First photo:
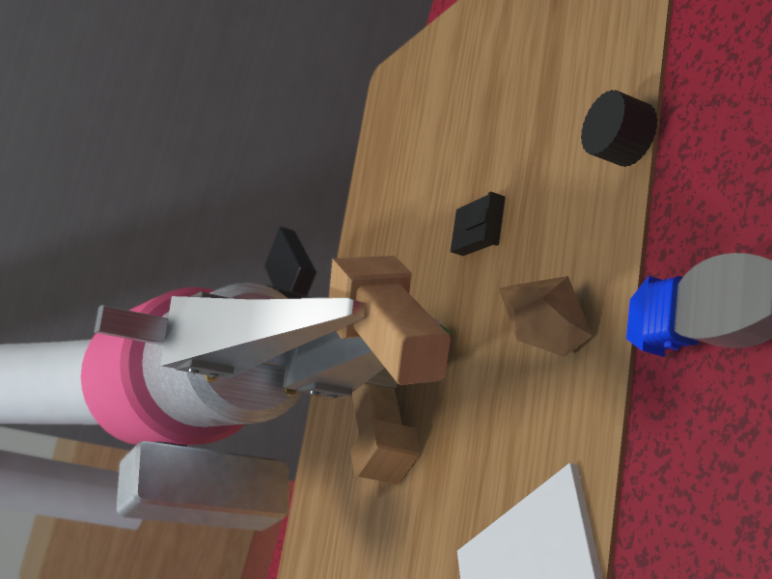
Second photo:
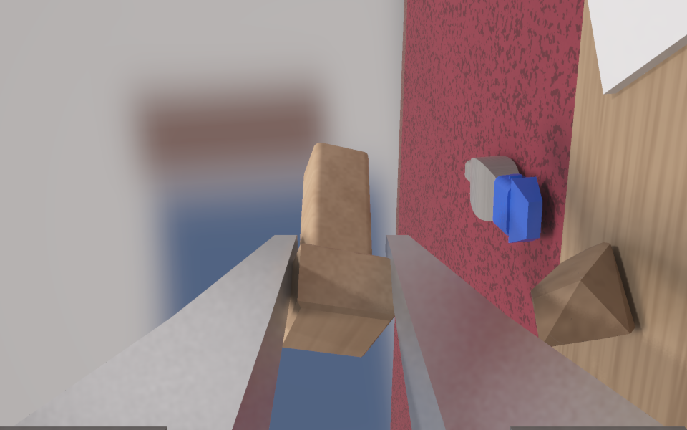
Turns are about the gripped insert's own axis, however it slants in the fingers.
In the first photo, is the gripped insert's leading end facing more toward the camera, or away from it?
toward
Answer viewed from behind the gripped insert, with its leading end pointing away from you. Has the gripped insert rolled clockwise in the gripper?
yes
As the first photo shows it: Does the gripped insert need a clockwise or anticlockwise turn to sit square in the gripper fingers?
clockwise
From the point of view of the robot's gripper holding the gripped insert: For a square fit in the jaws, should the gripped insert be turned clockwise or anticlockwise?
anticlockwise
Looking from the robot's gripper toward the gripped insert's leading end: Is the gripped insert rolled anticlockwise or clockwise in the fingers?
clockwise
